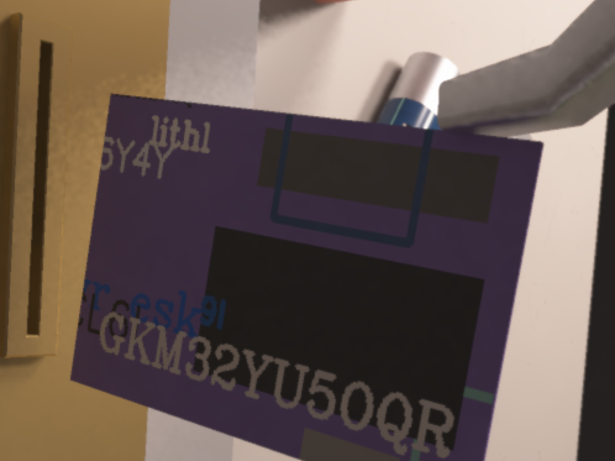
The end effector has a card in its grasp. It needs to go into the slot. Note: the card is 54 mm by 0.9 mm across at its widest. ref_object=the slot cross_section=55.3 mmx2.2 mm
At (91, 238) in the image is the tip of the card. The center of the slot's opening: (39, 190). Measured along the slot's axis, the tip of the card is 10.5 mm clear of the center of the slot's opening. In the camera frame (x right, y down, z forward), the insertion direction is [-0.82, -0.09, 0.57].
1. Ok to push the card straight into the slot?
Not yet. Tilt the card's rear end 7° up in the image and 7° towards the camera, pivoting on its tip. Shift the card 8.8 mm up in the image and 3.9 mm towards the camera. Then push it straight in.

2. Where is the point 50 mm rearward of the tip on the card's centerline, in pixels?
(304, 287)

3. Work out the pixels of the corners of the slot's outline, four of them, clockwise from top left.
(41, 41), (52, 44), (38, 334), (27, 334)

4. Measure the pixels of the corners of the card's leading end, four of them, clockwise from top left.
(108, 100), (112, 101), (74, 372), (70, 372)

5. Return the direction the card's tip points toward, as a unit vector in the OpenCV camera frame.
[-0.87, -0.20, 0.45]

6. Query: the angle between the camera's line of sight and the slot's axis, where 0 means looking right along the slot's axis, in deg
29°

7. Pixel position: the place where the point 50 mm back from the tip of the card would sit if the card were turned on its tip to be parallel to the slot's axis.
(277, 249)

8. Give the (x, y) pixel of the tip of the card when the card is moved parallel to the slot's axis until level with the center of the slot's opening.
(60, 237)

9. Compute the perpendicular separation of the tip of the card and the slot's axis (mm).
9.6 mm
